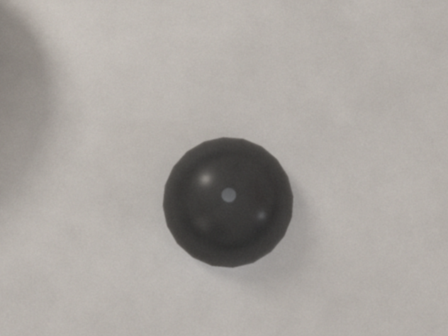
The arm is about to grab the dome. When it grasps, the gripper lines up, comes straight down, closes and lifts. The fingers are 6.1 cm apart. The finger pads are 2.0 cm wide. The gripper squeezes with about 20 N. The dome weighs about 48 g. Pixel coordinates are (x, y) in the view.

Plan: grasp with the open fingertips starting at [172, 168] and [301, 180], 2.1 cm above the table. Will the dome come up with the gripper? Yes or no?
No
